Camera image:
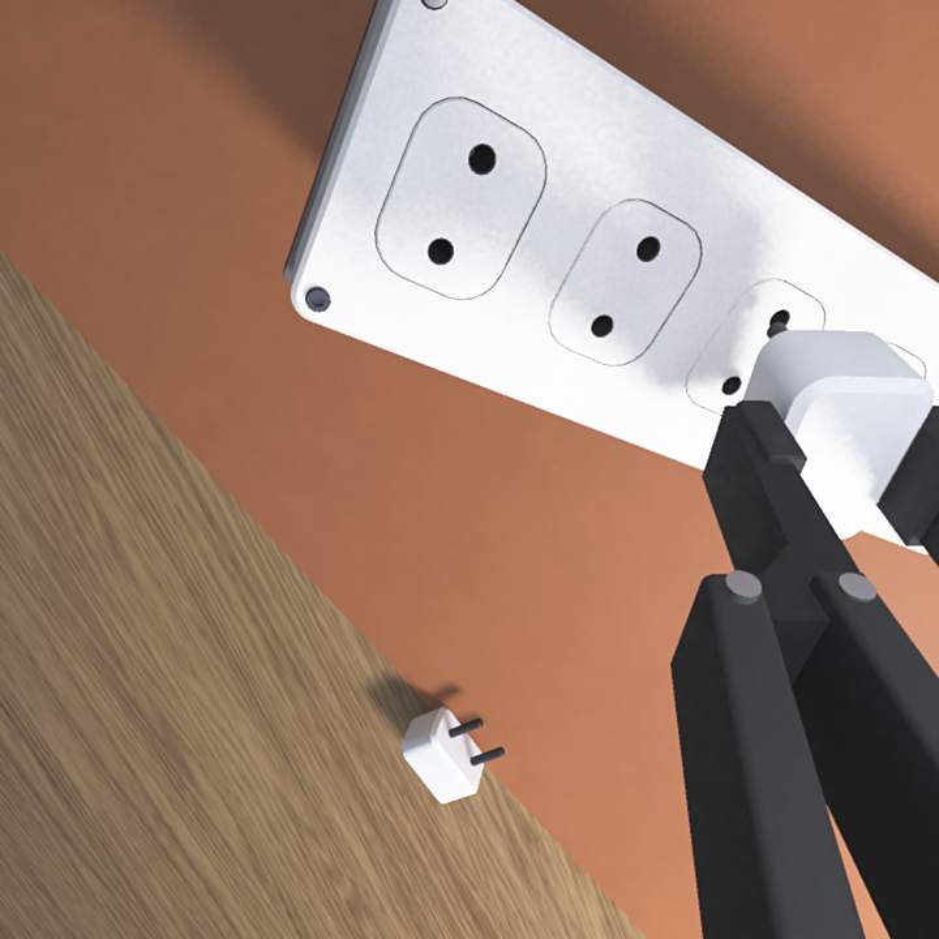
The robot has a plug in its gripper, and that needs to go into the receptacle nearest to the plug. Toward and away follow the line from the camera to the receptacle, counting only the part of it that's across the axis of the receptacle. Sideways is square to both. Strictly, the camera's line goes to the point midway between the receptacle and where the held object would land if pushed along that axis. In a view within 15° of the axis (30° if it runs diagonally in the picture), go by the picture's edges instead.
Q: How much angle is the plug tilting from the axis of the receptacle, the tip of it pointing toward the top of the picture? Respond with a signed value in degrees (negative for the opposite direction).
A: +10
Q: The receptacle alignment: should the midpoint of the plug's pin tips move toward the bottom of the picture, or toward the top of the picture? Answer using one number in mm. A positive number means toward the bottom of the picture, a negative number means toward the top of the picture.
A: -1.2
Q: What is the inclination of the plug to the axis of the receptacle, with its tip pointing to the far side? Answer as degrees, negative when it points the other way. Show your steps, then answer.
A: If it were straight, the plug would be seen about 43° from end-on
It's seen about 37° from end-on
Its rear end leans 43 - 37 = 6° to the near side, so its tip points to the far side
=> +6
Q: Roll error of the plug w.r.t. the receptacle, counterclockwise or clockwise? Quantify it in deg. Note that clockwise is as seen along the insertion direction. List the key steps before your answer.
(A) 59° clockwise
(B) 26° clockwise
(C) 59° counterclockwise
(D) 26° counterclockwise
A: Across its tip, its midline runs from (754, 365) to (771, 365)
Matched to the receptacle, that would run from (756, 362) to (769, 369)
So it's rolled about 26° counterclockwise
=> D
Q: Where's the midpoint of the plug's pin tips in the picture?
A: (762, 365)
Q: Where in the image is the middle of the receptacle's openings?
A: (755, 353)
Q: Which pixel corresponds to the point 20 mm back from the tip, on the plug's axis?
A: (794, 411)
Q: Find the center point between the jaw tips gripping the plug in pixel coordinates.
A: (818, 445)
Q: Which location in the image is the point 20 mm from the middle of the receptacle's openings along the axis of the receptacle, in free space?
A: (804, 389)
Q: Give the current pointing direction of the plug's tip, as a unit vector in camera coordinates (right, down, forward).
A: [0.01, -0.63, 0.78]
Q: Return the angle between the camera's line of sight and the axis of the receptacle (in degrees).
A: 42
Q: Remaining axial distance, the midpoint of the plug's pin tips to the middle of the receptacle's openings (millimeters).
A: 6.2 mm
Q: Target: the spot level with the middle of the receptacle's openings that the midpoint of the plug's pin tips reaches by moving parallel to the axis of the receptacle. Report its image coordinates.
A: (748, 355)
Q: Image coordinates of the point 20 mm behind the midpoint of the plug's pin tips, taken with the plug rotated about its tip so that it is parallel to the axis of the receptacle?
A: (814, 403)
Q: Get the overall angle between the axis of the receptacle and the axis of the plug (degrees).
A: 12
